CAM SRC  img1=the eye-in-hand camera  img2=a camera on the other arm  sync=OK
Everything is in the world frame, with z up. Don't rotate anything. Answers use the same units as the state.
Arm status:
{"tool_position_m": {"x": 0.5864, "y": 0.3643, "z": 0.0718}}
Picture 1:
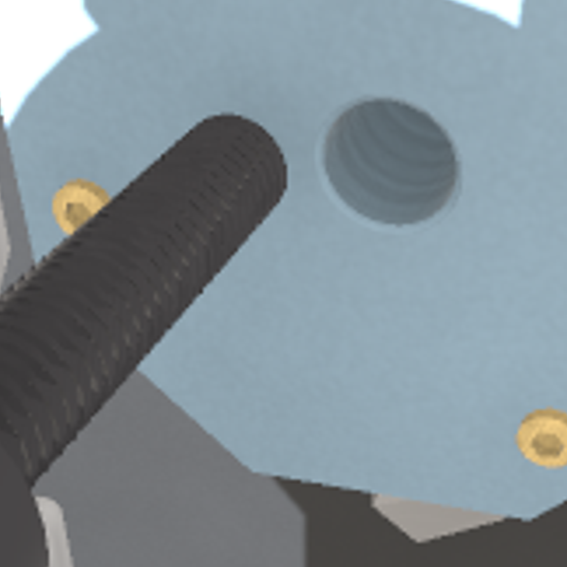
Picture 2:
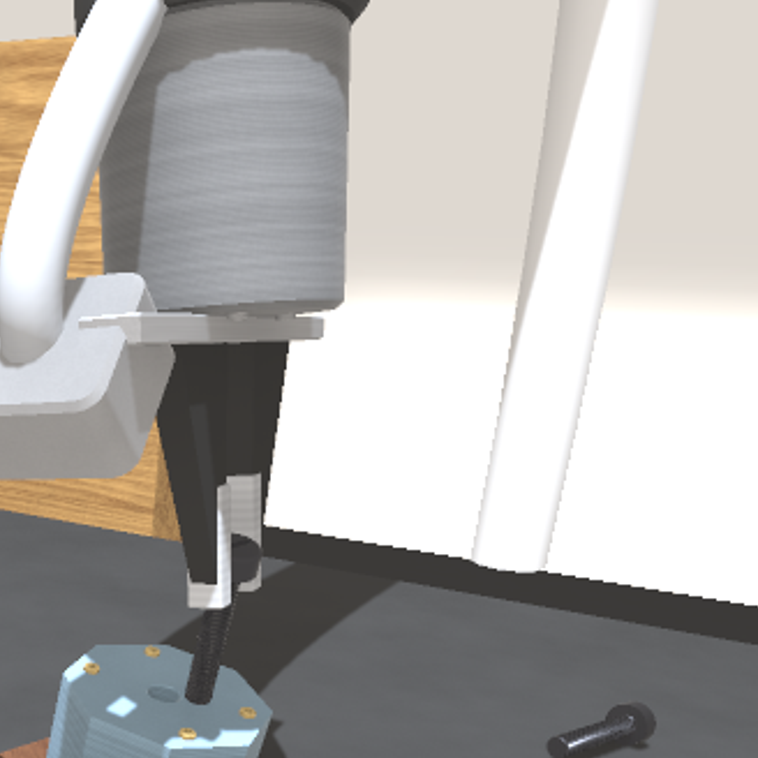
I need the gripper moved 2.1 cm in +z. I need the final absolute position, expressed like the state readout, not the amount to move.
{"x": 0.5864, "y": 0.3643, "z": 0.0928}
